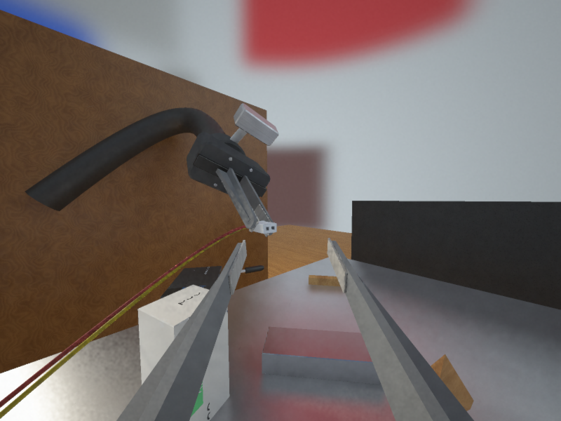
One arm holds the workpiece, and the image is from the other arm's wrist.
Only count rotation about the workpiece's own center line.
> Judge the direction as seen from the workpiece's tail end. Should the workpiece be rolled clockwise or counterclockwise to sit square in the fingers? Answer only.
counterclockwise
